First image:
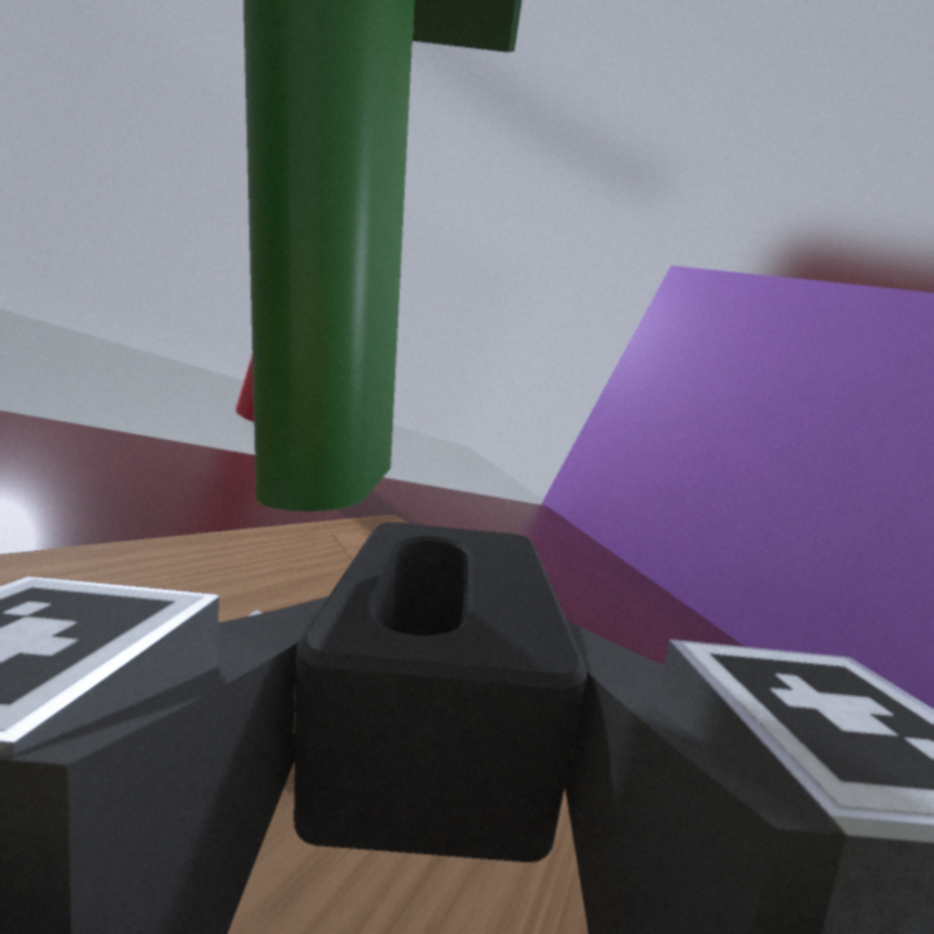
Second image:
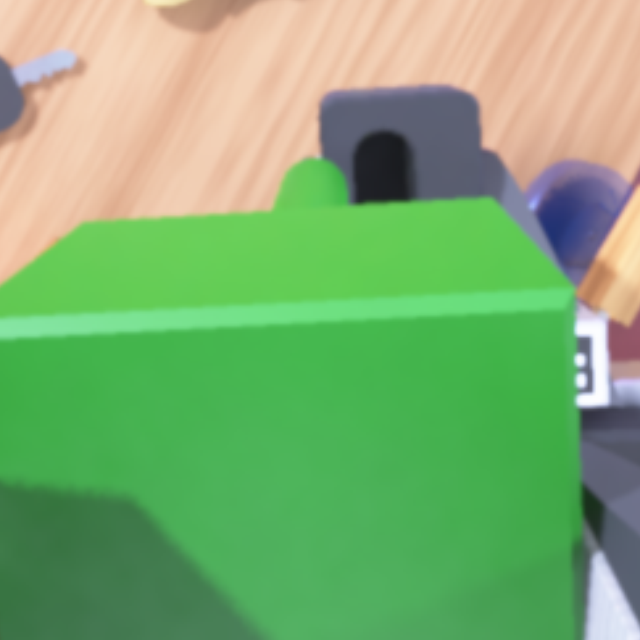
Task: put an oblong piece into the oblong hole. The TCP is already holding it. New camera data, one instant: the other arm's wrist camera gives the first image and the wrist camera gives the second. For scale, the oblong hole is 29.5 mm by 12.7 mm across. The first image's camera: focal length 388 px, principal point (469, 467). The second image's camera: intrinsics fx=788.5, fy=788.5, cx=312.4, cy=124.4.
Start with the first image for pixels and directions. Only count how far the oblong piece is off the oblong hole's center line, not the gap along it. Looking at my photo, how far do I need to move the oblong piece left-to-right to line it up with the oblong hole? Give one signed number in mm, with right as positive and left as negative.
+14.3 mm
